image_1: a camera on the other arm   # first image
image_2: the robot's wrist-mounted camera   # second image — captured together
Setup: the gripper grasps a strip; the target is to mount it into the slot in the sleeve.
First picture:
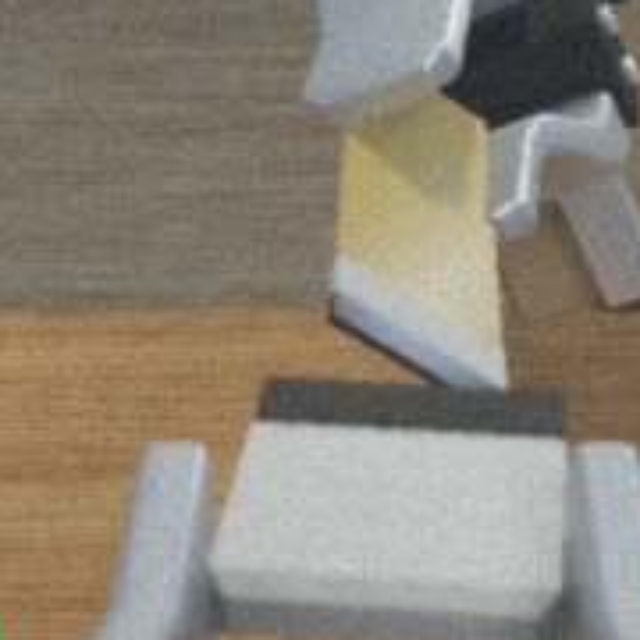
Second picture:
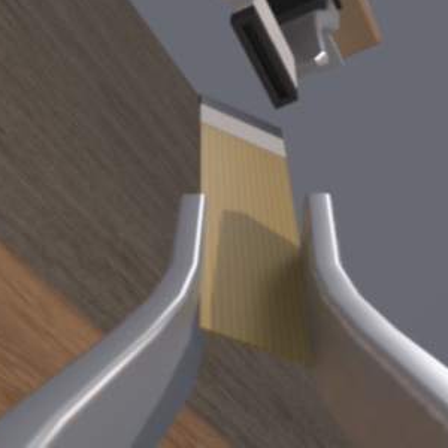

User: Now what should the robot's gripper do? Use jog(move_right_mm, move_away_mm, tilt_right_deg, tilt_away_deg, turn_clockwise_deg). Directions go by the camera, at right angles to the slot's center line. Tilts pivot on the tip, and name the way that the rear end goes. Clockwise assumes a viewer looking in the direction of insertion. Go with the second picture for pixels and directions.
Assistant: jog(4.9, -3.5, -3, -4, 35)
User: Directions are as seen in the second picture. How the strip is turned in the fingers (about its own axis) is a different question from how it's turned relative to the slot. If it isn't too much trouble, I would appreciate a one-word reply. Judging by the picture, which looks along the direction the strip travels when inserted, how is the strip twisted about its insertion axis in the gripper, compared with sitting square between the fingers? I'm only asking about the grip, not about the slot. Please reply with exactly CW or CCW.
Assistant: CW
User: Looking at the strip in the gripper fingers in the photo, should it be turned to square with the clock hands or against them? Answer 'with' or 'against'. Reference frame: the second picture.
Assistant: against
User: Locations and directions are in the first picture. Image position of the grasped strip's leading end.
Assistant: (419, 370)
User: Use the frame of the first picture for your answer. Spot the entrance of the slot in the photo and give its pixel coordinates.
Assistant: (415, 414)
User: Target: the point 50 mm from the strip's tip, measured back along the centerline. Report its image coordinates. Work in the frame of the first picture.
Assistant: (419, 112)
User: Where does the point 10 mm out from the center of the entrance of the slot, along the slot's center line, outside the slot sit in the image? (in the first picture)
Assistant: (426, 344)
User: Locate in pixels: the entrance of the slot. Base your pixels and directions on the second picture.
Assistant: (265, 62)
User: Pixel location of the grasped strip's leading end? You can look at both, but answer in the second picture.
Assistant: (240, 112)
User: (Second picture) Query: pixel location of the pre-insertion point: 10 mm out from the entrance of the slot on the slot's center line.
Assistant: (265, 83)
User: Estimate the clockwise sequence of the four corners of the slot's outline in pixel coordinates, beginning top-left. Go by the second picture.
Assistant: (240, 26), (250, 22), (288, 96), (279, 100)
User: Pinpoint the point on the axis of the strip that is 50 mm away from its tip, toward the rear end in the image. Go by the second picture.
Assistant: (257, 305)
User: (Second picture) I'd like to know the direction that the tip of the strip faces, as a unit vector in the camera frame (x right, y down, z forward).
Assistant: [-0.08, -0.52, 0.85]
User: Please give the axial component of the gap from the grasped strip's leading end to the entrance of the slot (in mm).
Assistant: 15.6 mm
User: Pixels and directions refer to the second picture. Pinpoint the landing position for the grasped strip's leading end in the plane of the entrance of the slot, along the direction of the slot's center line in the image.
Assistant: (241, 77)
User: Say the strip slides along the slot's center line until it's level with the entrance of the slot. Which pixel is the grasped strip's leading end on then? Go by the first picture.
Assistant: (401, 480)
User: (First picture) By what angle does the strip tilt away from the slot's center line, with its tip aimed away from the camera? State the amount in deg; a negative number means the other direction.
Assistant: 0.7
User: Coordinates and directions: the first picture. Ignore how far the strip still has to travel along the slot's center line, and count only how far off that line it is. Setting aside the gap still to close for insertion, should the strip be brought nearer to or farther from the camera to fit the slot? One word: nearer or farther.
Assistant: nearer
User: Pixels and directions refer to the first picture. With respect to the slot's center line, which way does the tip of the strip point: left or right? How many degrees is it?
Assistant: Right, 5.3°
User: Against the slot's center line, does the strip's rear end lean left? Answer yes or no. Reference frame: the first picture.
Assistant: Yes
